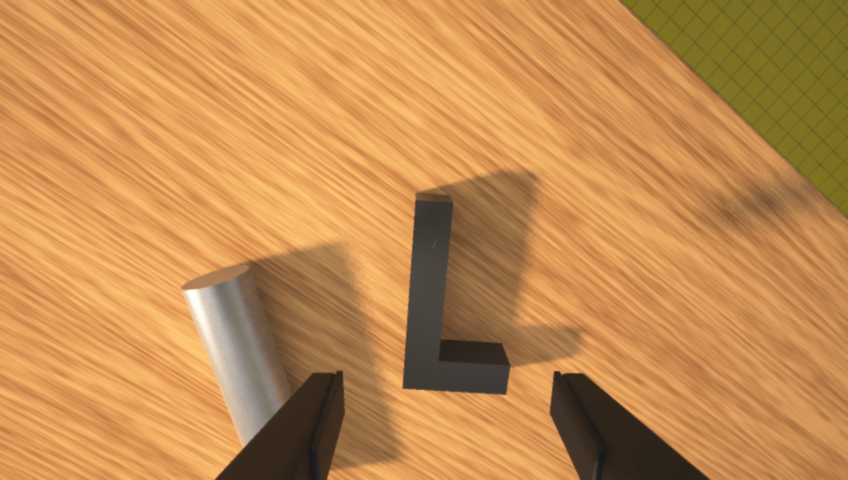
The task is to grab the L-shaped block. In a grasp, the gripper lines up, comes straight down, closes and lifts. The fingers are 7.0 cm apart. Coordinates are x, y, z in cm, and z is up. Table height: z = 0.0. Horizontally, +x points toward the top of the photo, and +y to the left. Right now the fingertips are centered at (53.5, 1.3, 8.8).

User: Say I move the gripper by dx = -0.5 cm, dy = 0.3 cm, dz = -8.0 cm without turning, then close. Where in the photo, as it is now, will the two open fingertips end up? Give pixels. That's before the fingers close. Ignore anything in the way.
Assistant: (366, 306) and (497, 307)

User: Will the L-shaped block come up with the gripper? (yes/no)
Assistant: yes
